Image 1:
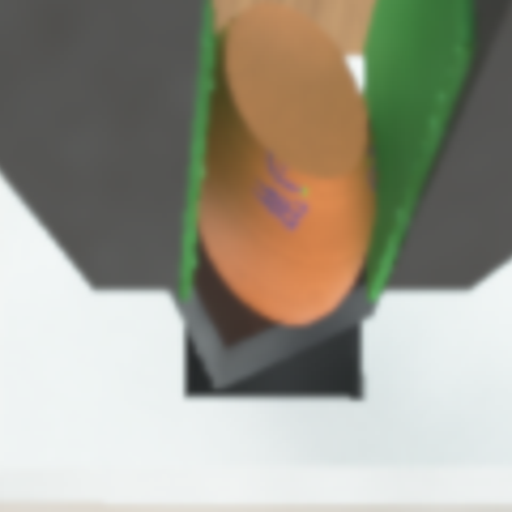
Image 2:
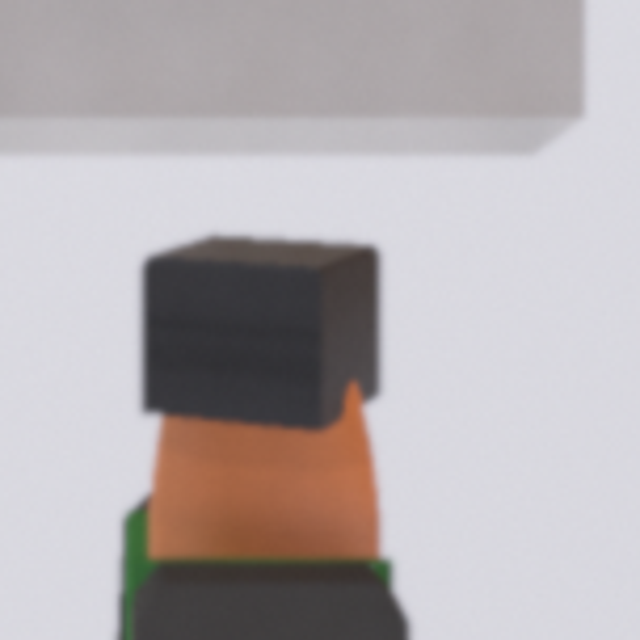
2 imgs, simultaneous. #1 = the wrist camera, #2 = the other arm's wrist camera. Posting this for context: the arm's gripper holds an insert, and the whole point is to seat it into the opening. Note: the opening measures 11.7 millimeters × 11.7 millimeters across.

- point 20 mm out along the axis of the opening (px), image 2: (258,469)
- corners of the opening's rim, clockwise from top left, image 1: (182,227), (360,228), (364,400), (183,399)
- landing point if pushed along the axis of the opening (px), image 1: (248,319)
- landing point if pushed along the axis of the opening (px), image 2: (263,114)
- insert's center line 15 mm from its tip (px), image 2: (263,511)
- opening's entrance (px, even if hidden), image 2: (258,116)
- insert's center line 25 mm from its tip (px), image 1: (290,119)
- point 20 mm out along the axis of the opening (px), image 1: (297,202)
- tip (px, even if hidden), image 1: (256,281)
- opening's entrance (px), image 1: (272,313)
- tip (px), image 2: (263,249)
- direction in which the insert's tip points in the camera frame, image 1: [-0.01, 0.22, 0.98]
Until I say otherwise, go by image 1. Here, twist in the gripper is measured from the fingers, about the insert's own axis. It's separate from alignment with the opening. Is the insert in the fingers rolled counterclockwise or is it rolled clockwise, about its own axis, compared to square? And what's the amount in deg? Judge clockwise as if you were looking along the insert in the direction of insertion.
counterclockwise, 26.1 degrees
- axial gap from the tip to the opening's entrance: 7.8 mm
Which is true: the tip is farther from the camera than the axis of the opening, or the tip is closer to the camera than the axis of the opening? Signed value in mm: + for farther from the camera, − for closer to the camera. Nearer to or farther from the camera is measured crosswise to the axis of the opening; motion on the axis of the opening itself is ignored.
-0.8
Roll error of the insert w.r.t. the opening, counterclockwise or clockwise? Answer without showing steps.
counterclockwise
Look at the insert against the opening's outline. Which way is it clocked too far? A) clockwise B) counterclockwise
B
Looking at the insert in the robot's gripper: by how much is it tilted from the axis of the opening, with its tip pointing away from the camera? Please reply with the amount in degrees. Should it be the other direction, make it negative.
-0.1
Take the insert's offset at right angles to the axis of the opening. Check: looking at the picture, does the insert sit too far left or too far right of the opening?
Too far left
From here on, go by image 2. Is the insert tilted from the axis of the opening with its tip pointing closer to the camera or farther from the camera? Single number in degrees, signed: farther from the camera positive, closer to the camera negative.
0.4
